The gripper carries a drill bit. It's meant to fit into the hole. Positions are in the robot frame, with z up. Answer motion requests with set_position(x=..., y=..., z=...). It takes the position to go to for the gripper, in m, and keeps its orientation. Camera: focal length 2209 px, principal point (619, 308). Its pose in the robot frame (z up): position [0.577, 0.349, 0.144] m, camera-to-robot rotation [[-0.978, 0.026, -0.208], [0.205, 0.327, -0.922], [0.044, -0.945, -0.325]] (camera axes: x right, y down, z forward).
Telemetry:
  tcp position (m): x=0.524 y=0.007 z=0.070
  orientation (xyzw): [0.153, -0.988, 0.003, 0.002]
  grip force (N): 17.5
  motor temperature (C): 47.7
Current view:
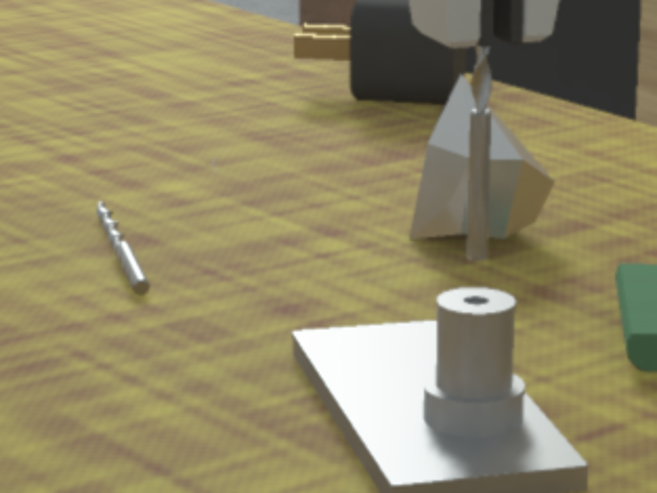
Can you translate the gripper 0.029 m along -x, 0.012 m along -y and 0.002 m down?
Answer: set_position(x=0.495, y=-0.005, z=0.068)

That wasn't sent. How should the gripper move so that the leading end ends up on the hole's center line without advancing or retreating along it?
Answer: set_position(x=0.524, y=0.007, z=0.070)
